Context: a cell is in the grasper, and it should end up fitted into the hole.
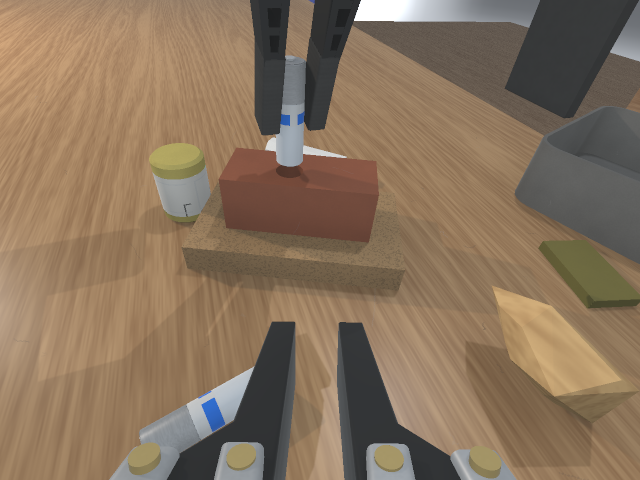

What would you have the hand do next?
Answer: It's lined up and straight, so push it straight in.
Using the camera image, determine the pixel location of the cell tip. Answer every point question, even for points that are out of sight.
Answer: (289, 160)
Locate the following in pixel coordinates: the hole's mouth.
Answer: (289, 170)
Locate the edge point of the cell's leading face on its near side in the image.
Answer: (289, 167)
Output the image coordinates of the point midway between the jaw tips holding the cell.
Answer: (289, 122)
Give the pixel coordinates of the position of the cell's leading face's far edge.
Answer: (289, 153)
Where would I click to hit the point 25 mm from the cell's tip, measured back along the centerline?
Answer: (289, 115)
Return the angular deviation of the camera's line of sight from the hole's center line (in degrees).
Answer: 59
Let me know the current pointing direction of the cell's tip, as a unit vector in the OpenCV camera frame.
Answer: [-0.06, 0.74, 0.67]
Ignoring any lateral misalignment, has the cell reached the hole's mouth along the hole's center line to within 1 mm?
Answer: No
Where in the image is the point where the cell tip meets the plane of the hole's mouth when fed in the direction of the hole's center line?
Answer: (289, 170)
